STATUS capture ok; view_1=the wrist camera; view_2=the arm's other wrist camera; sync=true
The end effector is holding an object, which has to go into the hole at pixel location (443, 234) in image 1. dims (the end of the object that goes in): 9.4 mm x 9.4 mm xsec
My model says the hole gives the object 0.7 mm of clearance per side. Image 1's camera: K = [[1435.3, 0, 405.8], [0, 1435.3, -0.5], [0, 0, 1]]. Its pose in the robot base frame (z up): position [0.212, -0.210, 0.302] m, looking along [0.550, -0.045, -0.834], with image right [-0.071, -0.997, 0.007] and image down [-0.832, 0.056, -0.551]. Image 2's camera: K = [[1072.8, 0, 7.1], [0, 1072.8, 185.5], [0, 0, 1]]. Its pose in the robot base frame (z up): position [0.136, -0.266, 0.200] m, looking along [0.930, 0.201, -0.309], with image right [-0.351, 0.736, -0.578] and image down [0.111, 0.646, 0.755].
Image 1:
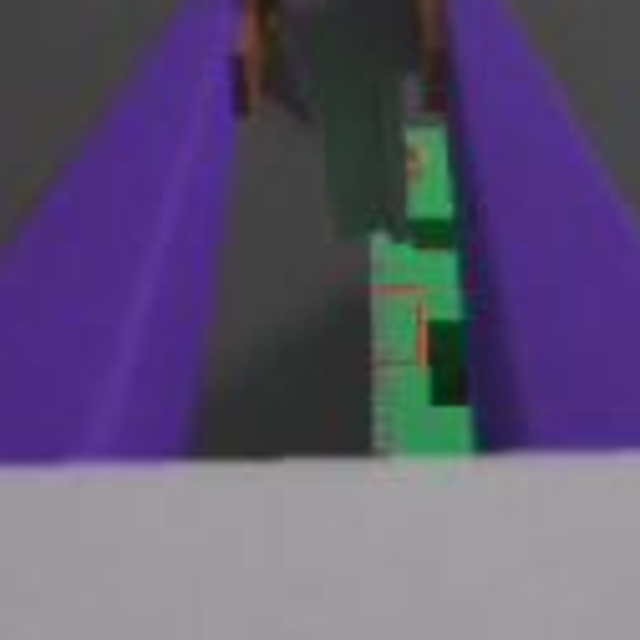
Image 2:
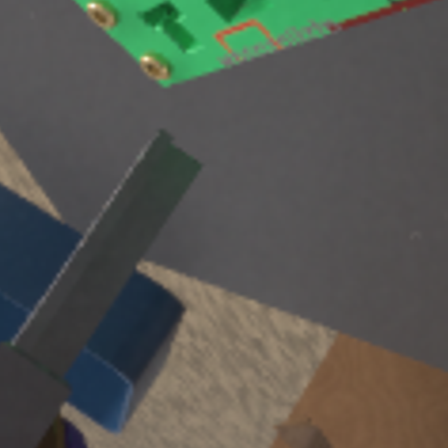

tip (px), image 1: [366, 222]
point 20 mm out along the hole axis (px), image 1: [447, 174]
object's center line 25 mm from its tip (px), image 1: [356, 130]
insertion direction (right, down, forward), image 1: [-0.01, 0.55, 0.83]
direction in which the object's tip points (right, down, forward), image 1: [0.03, 0.57, 0.82]
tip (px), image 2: [177, 152]
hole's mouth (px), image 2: [173, 29]
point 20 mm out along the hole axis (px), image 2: [112, 111]
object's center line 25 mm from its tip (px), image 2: [97, 270]
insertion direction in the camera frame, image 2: [0.58, -0.76, 0.31]
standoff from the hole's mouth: 20.6 mm
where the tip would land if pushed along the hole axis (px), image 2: [239, 64]
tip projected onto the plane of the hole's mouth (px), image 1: [369, 281]
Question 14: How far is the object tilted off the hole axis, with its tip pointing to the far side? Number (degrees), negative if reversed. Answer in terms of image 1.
-1
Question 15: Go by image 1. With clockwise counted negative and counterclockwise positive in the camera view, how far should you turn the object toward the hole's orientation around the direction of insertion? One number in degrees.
-19°
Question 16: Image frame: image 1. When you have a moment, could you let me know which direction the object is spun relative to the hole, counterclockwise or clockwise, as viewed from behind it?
Counterclockwise
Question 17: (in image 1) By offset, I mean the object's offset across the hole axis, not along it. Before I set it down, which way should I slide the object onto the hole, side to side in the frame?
Right
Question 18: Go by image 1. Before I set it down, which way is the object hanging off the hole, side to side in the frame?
Left
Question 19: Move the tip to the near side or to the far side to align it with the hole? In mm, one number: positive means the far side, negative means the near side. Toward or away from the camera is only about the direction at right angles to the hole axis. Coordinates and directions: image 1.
7.7
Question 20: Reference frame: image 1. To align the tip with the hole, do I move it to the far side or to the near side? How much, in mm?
7.7 mm to the far side
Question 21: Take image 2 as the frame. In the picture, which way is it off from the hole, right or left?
right
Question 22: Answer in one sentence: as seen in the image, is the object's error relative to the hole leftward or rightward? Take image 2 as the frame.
Its error is rightward.
